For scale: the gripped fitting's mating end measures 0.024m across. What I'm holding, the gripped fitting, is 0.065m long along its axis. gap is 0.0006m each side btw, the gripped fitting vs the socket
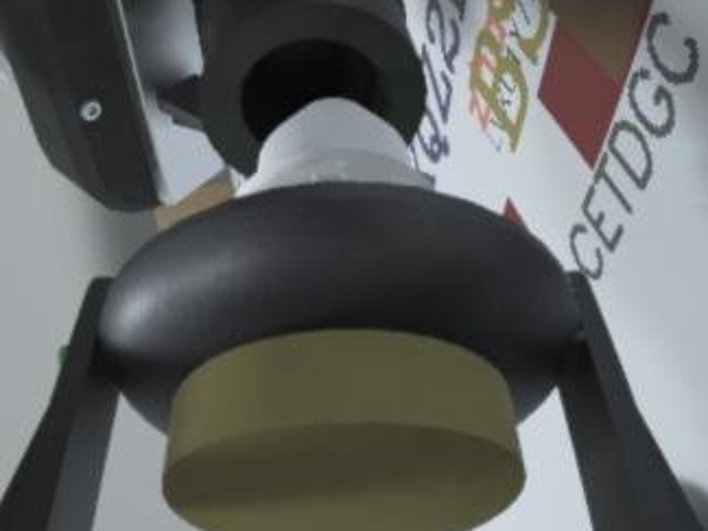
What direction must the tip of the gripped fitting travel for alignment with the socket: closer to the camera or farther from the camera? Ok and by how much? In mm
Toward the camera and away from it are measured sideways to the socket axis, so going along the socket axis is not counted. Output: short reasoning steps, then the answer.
Leading end at [333, 131], socket at [314, 106]
Gap along the axis ≈ 3.2 mm
Pushed straight in, it lands at [331, 120]
Its miss has a component of 16.2 px farther from the camera
Scale that way ≈ 4.75 px/mm
Offset = 16.2 / 4.75 = 3.4 mm
Answer: closer, 3.4 mm

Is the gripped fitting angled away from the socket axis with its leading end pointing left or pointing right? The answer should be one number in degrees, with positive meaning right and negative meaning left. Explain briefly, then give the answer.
Leading end at [333, 131]
50 mm back along its center line: [341, 387]
If it were straight, that would be at [372, 386]
The difference has a component of 30.7 px left
At about 8.71 px/mm, that's 30.7 / 8.71 = 3.5 mm
Its rear end leans asin(3.5 / 50) = 4° that way, so its leading end points right
Answer: +4

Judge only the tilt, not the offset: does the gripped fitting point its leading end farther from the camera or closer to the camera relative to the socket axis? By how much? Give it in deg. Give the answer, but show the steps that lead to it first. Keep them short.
Leading end at [333, 131]
50 mm back along its center line: [341, 387]
If it were straight, that would be at [372, 386]
The difference has a component of 2.2 px closer to the camera
At about 4.38 px/mm, that's 2.2 / 4.38 = 0.5 mm
Its rear end leans asin(0.5 / 50) = 1° that way, so its leading end points farther from the camera
Answer: farther, 1°
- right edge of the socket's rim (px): [386, 96]
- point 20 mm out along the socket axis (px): [323, 183]
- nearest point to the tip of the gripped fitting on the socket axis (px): [315, 117]
